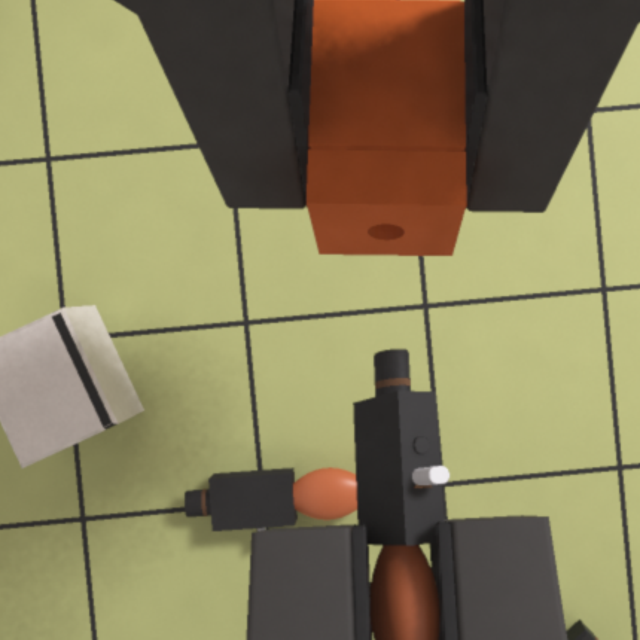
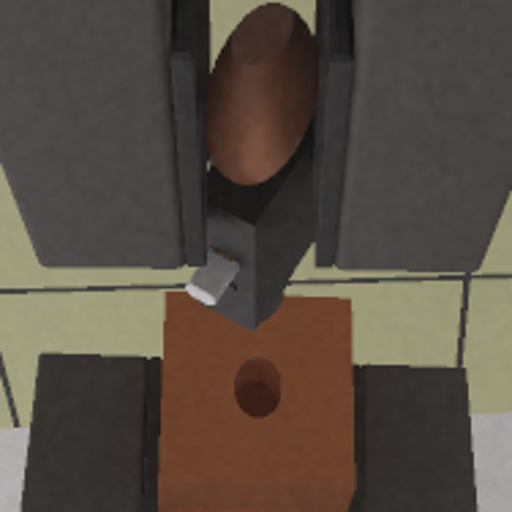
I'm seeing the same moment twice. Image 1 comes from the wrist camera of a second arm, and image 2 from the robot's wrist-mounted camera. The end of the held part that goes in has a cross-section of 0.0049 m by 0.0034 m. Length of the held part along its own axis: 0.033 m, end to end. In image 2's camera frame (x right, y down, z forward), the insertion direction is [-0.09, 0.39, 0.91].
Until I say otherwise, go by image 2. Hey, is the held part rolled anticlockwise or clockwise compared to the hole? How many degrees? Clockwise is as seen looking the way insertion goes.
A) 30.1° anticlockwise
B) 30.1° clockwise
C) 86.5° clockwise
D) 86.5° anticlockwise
B
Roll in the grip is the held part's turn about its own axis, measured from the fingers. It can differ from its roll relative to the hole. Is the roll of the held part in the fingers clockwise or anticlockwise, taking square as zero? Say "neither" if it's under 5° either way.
Clockwise
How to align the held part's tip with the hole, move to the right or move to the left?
Right
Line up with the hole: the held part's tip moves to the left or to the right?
Right
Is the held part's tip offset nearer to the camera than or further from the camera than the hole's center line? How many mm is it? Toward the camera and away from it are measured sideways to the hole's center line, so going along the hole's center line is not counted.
Further, 1.4 mm
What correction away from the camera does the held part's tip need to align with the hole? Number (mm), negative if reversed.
-1.4
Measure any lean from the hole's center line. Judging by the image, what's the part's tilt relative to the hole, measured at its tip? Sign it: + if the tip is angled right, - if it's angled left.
3.5°
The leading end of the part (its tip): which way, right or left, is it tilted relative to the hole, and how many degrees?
Right, 3.5°
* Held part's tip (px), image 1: x=391, y=352
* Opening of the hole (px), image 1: x=386, y=232
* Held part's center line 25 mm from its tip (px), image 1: x=403, y=594
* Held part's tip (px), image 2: x=260, y=298
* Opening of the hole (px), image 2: x=258, y=387
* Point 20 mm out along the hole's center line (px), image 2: x=275, y=274
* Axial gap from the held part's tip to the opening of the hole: 13.3 mm
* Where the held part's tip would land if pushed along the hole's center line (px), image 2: x=249, y=371
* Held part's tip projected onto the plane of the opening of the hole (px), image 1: x=392, y=236
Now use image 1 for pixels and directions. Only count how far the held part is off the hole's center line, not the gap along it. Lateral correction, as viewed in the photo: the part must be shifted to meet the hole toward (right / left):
Left
